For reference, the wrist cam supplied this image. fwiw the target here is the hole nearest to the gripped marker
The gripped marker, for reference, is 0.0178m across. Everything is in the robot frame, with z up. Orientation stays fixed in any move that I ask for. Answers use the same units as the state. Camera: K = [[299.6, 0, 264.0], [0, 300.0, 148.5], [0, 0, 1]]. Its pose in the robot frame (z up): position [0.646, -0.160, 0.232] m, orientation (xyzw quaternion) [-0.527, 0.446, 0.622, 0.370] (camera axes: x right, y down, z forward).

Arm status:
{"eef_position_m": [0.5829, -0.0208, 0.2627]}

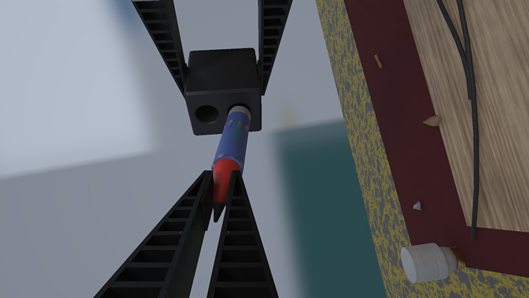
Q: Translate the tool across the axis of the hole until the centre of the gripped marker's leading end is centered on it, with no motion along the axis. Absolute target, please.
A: [0.5829, -0.0208, 0.2627]
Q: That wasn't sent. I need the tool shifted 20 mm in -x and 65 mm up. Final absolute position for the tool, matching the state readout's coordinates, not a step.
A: [0.5629, -0.0208, 0.3277]
